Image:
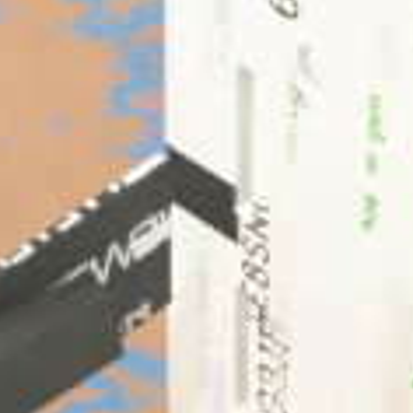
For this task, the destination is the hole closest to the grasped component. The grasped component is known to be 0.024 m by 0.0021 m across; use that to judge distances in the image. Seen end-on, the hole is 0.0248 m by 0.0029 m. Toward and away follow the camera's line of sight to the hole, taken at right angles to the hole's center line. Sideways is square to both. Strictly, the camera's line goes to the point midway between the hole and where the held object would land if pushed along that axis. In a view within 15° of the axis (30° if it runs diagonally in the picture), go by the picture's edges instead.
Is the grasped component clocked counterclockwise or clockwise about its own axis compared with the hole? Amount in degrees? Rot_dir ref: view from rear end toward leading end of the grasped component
1 degree clockwise
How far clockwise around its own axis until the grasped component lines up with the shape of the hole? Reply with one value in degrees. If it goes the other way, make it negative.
-1
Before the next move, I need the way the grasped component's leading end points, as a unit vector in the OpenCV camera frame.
[0.63, -0.40, 0.67]
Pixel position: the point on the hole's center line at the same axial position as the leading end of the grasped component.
x=141, y=205
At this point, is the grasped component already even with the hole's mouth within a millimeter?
no
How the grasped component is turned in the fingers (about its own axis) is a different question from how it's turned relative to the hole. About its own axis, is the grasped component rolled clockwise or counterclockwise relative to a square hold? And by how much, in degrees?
21 degrees clockwise
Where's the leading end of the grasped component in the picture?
x=166, y=228
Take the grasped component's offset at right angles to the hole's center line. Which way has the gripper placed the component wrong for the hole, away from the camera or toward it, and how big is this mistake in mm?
Toward the camera, 2.3 mm.
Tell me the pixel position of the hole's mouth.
x=243, y=142
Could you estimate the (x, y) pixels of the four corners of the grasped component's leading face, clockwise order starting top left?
x=159, y=153, x=171, y=160, x=173, y=300, x=162, y=293
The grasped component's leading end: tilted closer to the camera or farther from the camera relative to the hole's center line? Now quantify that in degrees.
1 degree farther
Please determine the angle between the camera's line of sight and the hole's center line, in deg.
55
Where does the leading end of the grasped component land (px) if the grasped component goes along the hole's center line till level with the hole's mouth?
x=268, y=164
